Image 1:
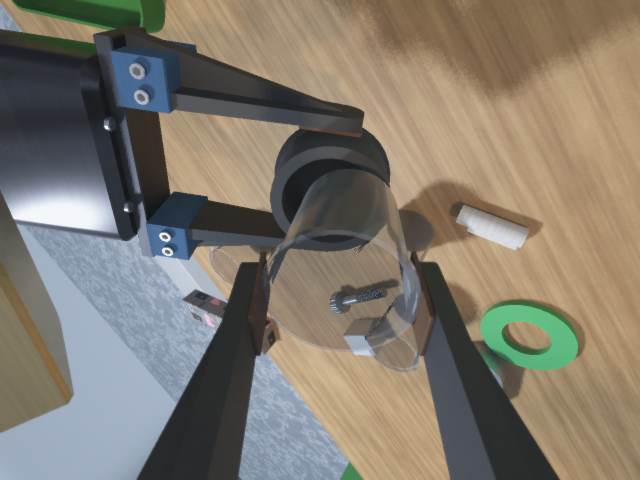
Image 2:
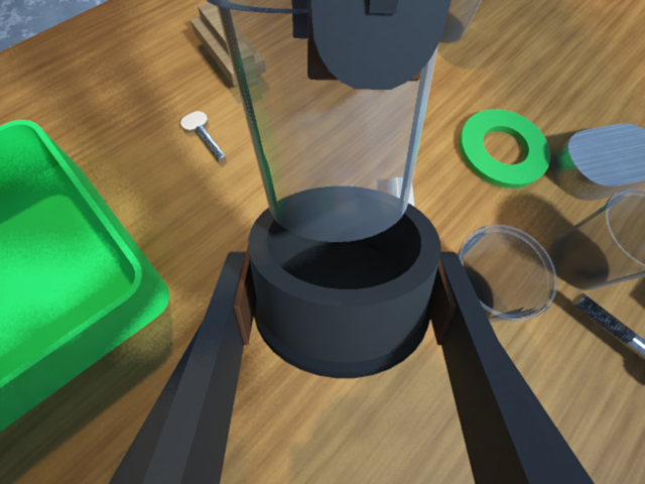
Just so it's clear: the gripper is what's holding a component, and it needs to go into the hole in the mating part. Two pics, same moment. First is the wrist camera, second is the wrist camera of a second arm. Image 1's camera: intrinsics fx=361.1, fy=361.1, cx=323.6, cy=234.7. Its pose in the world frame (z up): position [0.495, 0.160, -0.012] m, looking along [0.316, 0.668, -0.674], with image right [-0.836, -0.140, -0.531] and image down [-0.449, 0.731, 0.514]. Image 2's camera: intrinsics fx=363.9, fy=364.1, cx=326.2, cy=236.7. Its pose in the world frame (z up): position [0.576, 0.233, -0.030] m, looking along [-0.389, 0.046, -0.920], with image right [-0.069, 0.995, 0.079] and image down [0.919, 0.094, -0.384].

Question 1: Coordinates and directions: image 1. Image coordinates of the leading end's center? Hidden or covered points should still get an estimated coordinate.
[349, 213]
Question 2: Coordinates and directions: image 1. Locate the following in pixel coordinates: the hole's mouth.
[330, 204]
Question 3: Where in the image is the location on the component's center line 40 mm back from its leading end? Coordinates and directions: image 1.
[340, 287]
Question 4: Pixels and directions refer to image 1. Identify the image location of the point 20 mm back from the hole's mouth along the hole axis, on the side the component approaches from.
[328, 236]
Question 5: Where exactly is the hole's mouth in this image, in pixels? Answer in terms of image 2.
[343, 233]
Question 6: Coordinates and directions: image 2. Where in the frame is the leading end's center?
[337, 194]
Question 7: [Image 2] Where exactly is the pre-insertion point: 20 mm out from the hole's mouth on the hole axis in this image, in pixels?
[347, 156]
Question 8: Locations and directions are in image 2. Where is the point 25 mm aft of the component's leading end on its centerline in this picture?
[334, 89]
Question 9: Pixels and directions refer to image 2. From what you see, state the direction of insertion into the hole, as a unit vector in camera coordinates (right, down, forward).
[0.00, 0.79, 0.62]
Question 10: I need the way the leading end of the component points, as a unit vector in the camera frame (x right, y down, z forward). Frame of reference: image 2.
[0.05, 0.73, 0.68]
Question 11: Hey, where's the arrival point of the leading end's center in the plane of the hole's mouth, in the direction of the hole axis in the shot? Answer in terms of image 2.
[337, 217]
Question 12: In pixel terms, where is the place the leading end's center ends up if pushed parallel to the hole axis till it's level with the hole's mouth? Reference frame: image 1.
[349, 203]
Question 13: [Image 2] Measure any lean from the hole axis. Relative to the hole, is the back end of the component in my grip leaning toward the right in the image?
No
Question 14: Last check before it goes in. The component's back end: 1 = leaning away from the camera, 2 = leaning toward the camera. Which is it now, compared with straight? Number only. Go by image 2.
2
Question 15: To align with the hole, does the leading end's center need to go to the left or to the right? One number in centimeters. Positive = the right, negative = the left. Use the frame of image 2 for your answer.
+0.2
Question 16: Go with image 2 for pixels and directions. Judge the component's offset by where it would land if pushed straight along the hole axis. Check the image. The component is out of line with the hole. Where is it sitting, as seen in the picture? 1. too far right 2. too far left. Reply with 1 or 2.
2
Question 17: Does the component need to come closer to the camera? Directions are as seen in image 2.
Yes.
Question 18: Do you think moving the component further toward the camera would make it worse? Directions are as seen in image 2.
No
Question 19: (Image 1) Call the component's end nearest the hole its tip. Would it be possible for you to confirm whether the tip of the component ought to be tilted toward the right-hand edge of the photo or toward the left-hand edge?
It ought to be tilted toward the left-hand edge.
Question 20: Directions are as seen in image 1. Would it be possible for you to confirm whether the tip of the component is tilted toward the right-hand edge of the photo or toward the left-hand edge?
It is tilted toward the right-hand edge.
